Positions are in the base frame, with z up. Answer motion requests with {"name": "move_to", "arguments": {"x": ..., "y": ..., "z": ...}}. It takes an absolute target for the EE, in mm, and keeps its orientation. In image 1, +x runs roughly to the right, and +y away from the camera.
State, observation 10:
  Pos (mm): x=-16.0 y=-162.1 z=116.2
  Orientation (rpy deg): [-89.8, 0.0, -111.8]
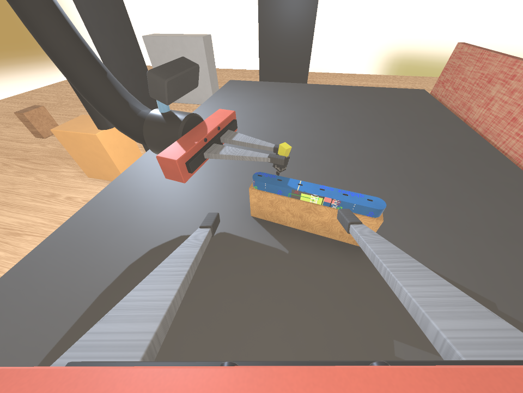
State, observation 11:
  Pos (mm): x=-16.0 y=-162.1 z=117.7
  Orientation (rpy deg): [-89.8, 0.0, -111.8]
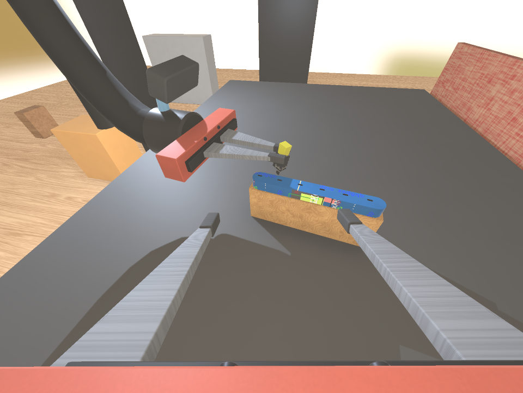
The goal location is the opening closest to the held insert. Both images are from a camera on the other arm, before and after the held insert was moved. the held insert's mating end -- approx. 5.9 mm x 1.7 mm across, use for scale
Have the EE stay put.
{"name": "move_to", "arguments": {"x": -16.0, "y": -162.1, "z": 117.7}}
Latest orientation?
[-89.8, 0.0, -111.8]
